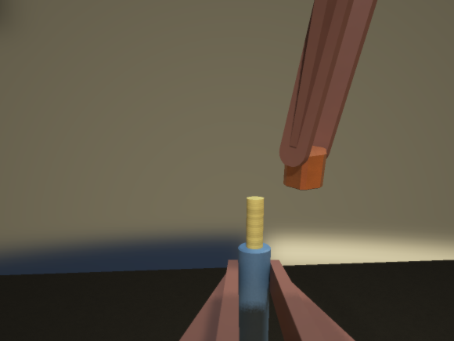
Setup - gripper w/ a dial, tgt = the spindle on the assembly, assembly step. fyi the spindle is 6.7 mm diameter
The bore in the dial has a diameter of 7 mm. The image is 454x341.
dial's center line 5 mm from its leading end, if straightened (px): (303, 171)
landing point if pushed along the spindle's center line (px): (302, 187)
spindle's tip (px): (255, 198)
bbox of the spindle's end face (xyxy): [246, 196, 264, 199]

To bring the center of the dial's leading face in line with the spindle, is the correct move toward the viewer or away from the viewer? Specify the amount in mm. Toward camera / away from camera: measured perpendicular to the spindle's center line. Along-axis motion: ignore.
toward, 28.5 mm

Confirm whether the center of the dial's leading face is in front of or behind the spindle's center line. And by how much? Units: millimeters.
behind, 28.5 mm
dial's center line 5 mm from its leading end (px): (303, 172)
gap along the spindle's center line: 2.1 mm

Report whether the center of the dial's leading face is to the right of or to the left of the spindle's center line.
right

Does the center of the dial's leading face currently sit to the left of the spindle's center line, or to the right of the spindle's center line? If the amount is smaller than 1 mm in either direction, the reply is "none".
right

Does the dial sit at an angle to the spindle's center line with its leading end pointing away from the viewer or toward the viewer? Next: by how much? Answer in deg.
away, 13°

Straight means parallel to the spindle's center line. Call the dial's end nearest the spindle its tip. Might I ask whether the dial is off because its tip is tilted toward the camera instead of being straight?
No

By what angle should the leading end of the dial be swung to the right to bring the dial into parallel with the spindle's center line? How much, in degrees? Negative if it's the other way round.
1
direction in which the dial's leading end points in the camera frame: [0.01, 0.86, 0.50]
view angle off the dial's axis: 69°
